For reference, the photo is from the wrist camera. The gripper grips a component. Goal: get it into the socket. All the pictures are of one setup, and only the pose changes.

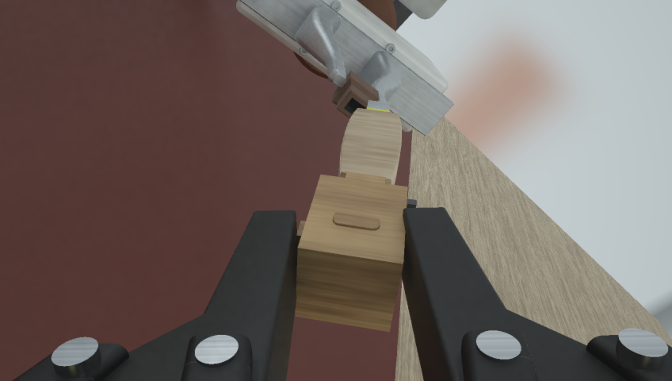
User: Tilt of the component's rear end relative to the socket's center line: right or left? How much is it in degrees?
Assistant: Left, 7°

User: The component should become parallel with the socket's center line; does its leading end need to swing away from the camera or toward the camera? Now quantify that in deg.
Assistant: Away, 9°

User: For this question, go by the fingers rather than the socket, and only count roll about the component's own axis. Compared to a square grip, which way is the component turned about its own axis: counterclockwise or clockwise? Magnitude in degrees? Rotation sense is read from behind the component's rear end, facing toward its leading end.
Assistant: Clockwise, 5°

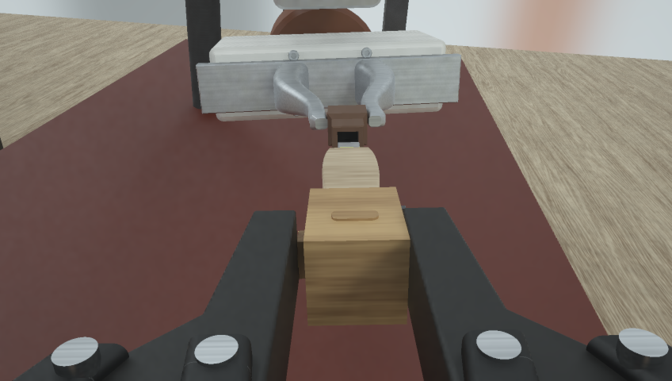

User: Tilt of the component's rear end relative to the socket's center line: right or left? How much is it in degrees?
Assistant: 0°

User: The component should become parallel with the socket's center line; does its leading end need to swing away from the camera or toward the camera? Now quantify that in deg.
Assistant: 0°

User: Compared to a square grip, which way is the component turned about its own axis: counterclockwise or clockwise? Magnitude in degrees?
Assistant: 0°

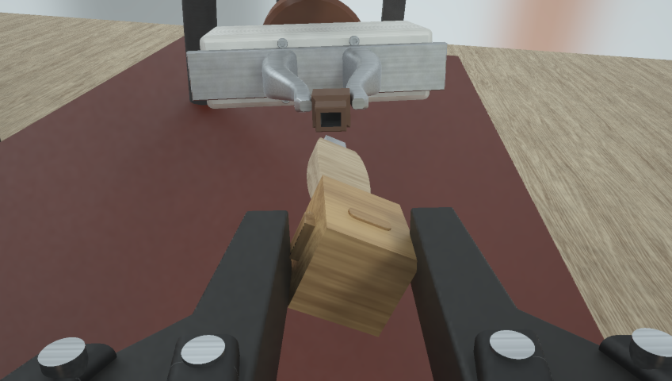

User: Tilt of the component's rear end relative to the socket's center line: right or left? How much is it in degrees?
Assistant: Right, 3°

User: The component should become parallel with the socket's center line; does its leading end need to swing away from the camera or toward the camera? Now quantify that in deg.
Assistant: Away, 1°

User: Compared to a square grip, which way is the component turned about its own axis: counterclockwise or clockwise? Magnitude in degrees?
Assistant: Clockwise, 25°
